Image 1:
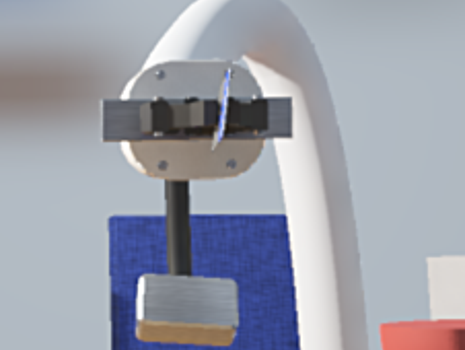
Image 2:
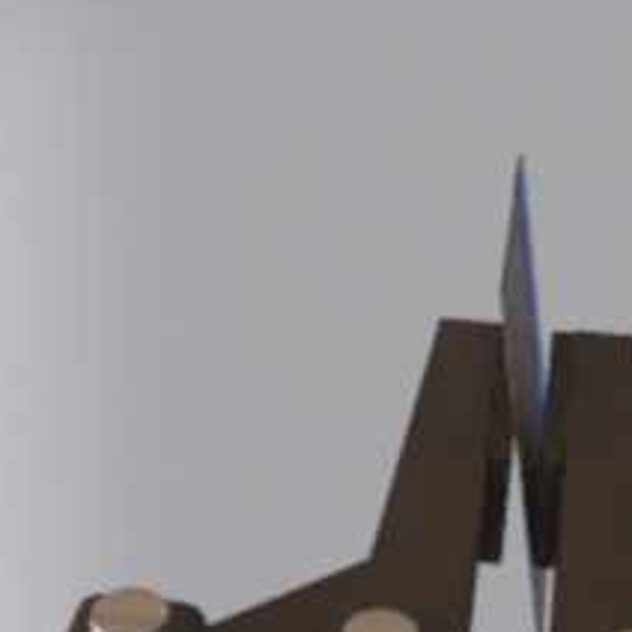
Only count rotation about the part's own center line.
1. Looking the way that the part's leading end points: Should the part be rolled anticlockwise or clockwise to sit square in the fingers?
Clockwise
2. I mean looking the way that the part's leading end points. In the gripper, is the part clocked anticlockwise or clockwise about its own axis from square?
Anticlockwise
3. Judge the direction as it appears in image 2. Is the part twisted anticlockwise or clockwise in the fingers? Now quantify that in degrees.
Anticlockwise, 10°
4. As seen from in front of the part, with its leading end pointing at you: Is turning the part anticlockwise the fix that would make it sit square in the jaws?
Yes
